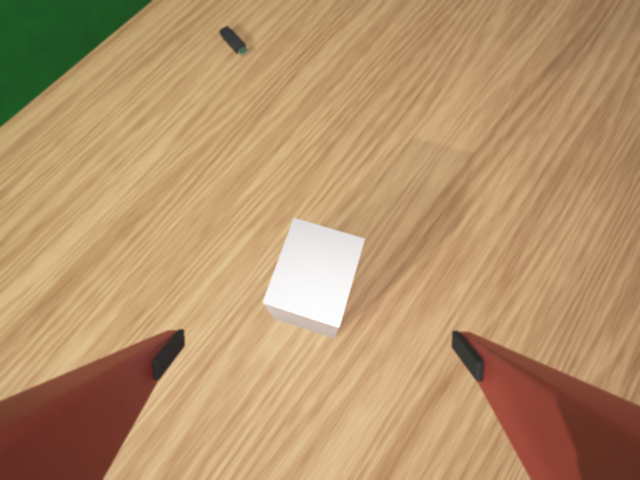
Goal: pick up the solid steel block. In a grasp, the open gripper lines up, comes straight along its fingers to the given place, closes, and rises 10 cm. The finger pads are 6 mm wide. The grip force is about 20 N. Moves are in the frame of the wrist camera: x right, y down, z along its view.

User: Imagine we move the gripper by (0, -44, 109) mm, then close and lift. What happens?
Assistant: It slips out of the fingers as they lift.
